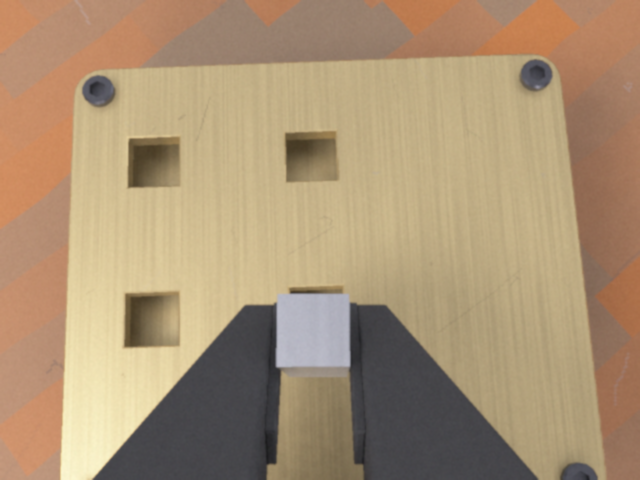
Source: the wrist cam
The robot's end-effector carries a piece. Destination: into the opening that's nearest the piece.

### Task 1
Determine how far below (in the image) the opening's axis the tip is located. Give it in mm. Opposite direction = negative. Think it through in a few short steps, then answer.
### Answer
Tip at (318, 348), opening at (316, 312)
Gap along the axis ≈ 14.5 mm
Pushed straight in, it lands at (318, 354)
Its miss has a component of 41.7 px toward the bottom of the picture
Scale that way ≈ 5.26 px/mm
Offset = 41.7 / 5.26 = 7.9 mm
Answer: 7.9

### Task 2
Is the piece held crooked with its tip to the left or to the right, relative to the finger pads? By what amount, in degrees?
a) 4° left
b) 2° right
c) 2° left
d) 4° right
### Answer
b

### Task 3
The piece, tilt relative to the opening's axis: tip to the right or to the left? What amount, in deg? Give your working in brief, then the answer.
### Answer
Tip at (318, 348)
20 mm back along its center line: (315, 336)
If it were straight, that would be at (317, 336)
The difference has a component of 2.5 px to the left
At about 6.91 px/mm, that's 2.5 / 6.91 = 0.4 mm
Its rear end leans asin(0.4 / 20) = 1° that way, so its tip points to the right
Answer: Right, 1°

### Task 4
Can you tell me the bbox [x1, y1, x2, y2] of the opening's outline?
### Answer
[289, 285, 345, 341]

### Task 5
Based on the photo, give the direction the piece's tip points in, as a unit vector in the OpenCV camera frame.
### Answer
[0.03, 0.22, 0.98]
